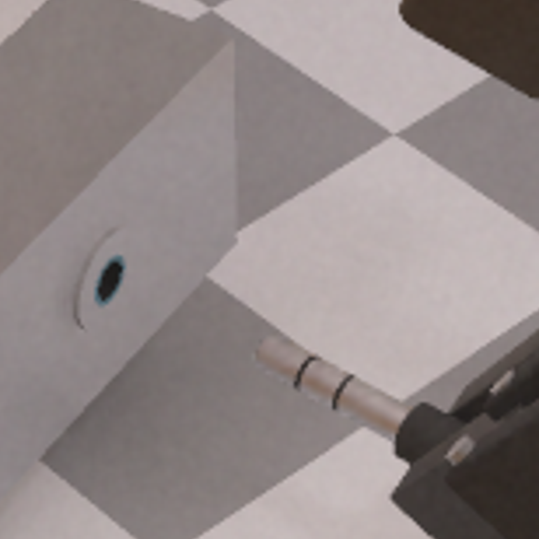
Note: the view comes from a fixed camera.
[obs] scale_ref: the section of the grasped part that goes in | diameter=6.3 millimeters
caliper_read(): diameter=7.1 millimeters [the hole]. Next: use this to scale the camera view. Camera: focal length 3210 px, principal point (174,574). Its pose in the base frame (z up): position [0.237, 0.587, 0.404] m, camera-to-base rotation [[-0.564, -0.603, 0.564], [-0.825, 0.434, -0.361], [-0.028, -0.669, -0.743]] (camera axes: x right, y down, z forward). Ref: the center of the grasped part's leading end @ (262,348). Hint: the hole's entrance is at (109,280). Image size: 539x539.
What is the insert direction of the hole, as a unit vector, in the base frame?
[0.92, 0.39, 0.00]

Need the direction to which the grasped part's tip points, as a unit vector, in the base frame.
[0.96, 0.28, 0.00]

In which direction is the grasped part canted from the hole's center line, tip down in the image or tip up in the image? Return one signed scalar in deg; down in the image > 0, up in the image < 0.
-5

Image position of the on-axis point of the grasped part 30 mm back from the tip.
(412,430)

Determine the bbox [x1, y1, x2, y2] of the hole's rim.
[97, 260, 121, 300]

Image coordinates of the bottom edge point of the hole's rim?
(101,300)

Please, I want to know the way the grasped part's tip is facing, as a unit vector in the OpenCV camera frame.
[-0.77, -0.46, 0.44]

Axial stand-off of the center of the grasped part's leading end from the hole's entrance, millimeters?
30.2 mm

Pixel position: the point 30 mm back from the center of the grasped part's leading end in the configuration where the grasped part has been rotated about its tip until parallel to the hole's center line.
(424,417)

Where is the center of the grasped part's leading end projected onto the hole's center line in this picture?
(265,346)

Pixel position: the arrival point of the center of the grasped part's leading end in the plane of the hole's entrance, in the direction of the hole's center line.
(107,283)
